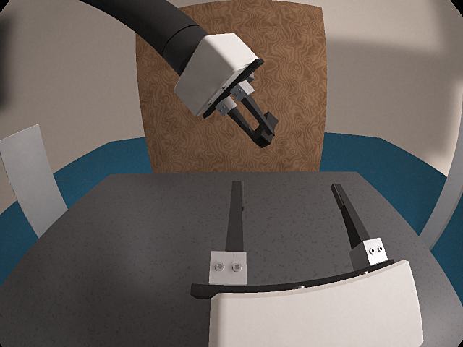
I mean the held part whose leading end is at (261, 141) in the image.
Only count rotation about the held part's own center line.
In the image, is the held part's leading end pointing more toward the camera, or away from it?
toward
